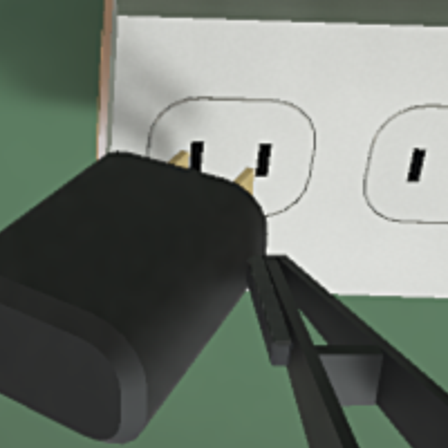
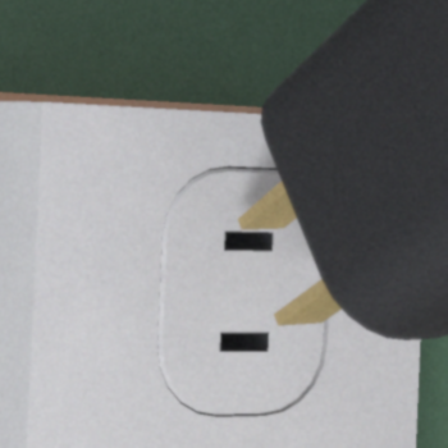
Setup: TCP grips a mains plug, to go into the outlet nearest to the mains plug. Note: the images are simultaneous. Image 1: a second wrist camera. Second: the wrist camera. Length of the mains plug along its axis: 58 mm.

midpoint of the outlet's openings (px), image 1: (229, 159)
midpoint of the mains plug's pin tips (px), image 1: (217, 173)
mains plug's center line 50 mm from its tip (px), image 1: (60, 327)
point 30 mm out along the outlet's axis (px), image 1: (261, 251)
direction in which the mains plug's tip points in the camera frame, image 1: [0.55, -0.32, 0.77]
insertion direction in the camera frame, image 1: [0.01, -0.38, 0.92]
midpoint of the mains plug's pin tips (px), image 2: (277, 271)
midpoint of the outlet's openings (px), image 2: (246, 291)
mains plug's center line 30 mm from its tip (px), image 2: (438, 147)
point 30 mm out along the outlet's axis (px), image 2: (426, 331)
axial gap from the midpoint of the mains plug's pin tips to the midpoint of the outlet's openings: 5.7 mm
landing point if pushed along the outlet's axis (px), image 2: (247, 265)
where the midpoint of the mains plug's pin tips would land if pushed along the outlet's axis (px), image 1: (212, 158)
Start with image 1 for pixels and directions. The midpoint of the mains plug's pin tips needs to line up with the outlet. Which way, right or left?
right
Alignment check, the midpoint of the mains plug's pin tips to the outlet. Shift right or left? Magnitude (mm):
right, 3.0 mm
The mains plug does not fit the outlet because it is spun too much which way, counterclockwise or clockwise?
counterclockwise
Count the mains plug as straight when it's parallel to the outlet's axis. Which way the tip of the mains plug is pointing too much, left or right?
It points too much to the right.
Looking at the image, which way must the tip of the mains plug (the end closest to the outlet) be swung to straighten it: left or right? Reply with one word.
left
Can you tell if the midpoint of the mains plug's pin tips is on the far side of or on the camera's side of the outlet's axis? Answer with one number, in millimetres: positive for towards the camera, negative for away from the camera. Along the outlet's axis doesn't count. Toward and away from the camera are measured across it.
1.1
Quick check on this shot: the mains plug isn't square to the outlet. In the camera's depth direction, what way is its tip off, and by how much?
Away from the camera, 12°
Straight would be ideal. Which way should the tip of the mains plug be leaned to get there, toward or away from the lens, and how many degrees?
Toward the lens, 12°
